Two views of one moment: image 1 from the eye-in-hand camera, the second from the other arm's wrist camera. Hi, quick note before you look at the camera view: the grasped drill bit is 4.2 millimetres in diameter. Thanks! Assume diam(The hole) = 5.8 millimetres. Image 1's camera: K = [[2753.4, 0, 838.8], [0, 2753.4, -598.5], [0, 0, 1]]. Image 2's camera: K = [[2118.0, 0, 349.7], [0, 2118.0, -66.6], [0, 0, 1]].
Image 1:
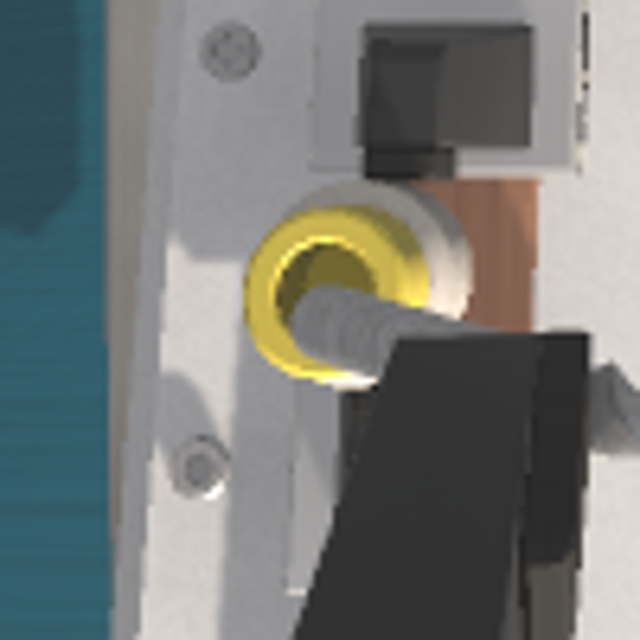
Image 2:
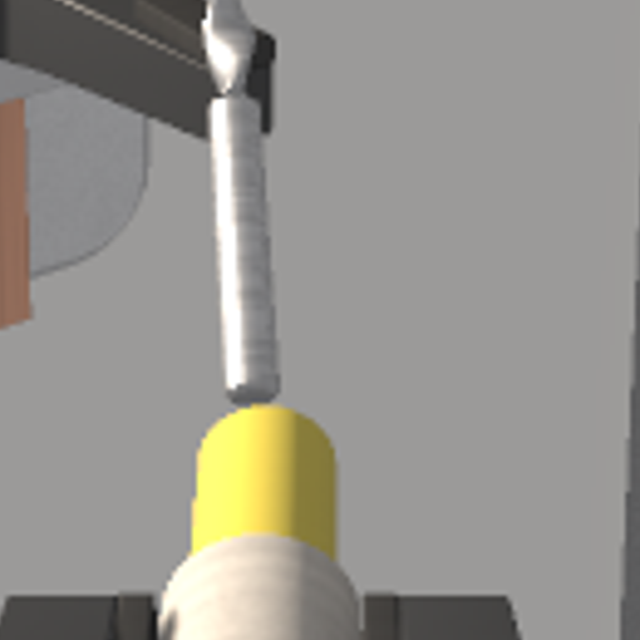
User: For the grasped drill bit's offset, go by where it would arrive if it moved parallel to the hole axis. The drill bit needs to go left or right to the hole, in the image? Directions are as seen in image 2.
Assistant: Right
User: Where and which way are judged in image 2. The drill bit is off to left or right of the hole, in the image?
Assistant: Left
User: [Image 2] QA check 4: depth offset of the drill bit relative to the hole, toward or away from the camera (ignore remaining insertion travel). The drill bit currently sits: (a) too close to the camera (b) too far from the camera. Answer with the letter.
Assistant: a
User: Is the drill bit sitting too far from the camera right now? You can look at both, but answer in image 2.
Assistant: No
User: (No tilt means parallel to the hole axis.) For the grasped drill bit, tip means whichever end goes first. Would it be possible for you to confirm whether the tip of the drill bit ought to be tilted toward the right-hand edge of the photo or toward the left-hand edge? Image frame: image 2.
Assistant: It ought to be tilted toward the left-hand edge.
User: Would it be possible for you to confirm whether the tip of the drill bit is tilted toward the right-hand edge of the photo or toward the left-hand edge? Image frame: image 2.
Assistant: It is tilted toward the right-hand edge.
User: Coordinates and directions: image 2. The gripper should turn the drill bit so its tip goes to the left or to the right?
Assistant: So the tip goes to the left.
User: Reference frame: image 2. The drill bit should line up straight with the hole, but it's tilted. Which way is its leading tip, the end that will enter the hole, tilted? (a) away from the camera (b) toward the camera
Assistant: a
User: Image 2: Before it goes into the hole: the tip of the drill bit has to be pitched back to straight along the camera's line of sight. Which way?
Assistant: Toward the lens
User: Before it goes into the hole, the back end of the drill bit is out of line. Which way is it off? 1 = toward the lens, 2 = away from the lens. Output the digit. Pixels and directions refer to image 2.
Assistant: 1
